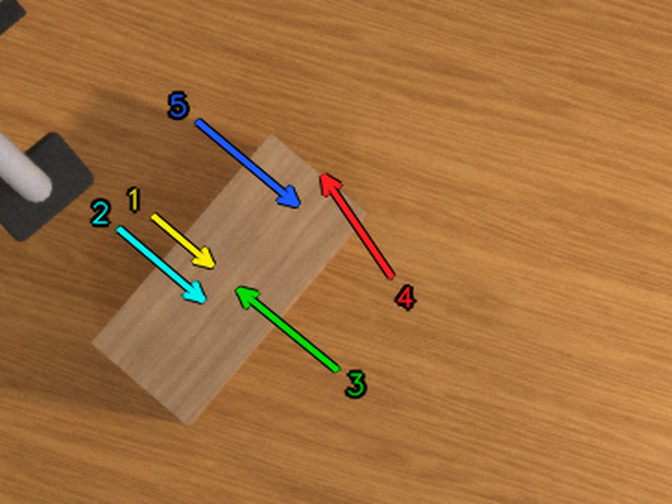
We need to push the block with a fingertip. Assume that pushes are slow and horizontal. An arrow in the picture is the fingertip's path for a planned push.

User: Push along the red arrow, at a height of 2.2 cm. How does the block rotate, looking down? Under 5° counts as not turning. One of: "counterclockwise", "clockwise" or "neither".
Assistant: counterclockwise
